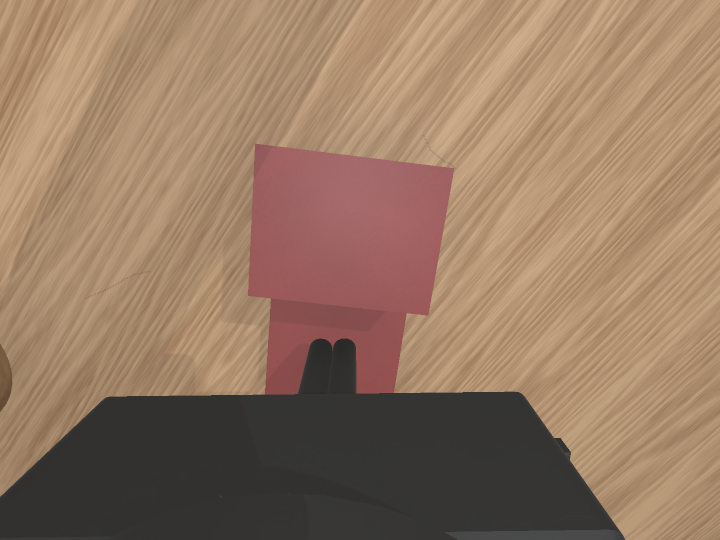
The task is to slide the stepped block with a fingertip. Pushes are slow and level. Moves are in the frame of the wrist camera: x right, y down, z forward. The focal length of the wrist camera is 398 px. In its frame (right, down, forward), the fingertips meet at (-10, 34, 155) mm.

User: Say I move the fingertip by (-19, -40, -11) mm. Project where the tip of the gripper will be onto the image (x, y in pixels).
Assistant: (278, 254)

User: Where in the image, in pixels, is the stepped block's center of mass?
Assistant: (344, 262)

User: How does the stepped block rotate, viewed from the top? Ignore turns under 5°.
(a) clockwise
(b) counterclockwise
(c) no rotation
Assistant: a

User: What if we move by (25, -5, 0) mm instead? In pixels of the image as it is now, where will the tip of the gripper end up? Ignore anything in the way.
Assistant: (398, 345)

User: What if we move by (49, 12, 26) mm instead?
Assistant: (444, 370)
